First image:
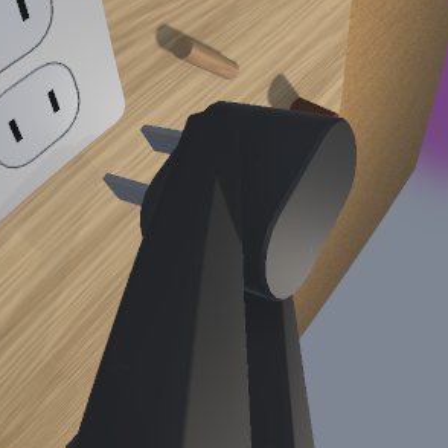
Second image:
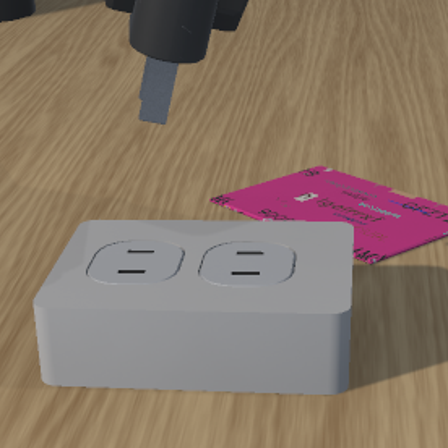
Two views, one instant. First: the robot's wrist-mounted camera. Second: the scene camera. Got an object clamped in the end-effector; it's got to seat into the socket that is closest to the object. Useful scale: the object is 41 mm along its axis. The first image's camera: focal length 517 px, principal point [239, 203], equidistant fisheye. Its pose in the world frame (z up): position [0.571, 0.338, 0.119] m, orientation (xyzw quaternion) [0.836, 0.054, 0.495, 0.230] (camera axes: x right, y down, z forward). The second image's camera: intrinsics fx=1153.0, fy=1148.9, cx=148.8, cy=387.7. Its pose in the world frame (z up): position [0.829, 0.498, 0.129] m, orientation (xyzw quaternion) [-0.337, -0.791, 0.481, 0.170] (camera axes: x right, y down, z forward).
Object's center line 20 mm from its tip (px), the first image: [208, 180]

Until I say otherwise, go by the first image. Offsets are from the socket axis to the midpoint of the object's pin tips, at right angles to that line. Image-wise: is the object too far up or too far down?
Too far up

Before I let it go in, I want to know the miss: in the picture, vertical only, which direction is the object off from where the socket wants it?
Up

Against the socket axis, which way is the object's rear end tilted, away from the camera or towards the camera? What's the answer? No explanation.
Towards

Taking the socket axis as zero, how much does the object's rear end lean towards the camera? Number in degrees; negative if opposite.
11
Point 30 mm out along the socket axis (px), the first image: [115, 163]

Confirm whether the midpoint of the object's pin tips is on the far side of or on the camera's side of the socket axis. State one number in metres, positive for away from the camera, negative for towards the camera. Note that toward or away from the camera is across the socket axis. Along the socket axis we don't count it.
-0.006

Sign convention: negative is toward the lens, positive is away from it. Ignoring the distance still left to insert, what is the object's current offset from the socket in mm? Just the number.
-6
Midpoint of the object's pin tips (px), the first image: [130, 161]

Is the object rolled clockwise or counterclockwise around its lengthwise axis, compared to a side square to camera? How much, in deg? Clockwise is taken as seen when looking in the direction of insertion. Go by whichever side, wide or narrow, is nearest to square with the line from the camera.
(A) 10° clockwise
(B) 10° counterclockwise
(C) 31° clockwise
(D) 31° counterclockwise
C
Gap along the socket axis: 0.037 m
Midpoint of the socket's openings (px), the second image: [136, 261]

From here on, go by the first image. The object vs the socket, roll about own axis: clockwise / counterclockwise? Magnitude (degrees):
10° counterclockwise

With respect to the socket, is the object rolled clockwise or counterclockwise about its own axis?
Counterclockwise
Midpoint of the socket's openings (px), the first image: [34, 115]
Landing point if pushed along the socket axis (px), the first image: [24, 100]
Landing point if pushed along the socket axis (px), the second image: [159, 260]
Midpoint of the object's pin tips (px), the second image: [151, 111]

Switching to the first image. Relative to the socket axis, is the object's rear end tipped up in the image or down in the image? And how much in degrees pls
11° up

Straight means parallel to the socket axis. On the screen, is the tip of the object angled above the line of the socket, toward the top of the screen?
No
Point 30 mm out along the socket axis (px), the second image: [128, 143]
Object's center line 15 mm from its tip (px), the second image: [164, 48]

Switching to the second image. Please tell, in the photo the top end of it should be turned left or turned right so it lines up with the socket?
left

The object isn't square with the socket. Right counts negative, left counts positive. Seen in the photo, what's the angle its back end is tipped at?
-14°
